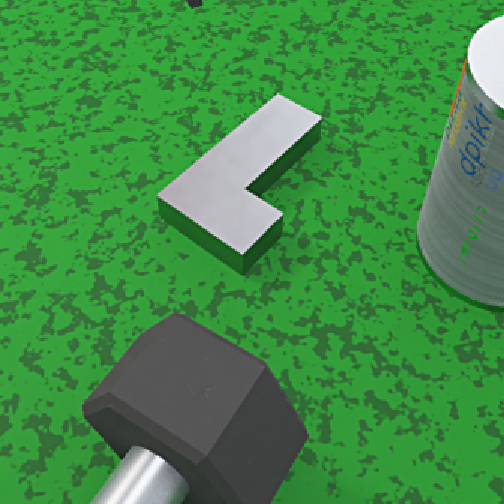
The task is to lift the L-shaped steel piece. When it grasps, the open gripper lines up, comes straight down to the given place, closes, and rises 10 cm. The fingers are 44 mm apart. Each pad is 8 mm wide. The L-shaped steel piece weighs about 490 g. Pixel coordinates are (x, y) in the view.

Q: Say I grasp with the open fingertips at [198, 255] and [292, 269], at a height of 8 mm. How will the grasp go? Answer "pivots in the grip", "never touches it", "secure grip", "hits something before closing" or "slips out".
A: slips out
